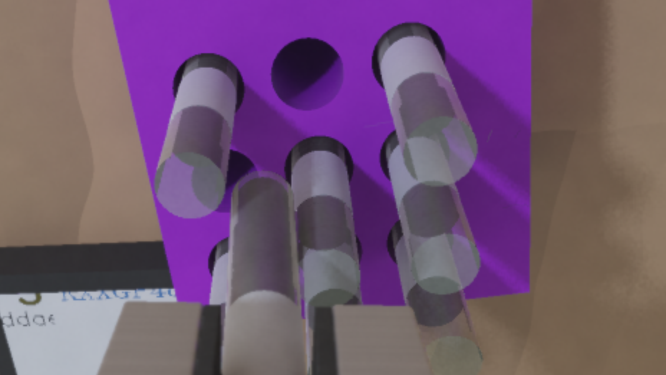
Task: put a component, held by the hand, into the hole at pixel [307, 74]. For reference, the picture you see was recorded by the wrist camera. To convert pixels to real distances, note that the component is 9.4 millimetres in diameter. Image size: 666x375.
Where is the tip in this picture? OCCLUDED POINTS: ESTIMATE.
[262, 196]
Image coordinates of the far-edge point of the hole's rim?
[306, 110]
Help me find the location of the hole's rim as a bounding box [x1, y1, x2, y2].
[270, 37, 343, 110]
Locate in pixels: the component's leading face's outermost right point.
[290, 196]
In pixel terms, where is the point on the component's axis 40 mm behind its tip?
[263, 345]
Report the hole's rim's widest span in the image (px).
74 px
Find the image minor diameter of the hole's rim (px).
72 px
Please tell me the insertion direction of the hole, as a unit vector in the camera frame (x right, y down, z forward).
[0.03, -0.57, 0.82]
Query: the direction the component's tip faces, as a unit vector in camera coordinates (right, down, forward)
[0.01, -0.58, 0.81]
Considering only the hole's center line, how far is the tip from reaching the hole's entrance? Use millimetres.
22.5 mm
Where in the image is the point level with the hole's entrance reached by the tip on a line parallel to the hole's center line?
[265, 141]
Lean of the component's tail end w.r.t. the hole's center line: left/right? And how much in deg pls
right, 1 degree
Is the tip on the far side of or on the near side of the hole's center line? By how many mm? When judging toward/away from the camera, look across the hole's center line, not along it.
far side, 11.2 mm
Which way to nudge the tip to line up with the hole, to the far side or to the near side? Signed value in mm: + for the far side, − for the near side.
-11.2
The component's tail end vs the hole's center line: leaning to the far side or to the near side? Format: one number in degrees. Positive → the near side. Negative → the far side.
-1
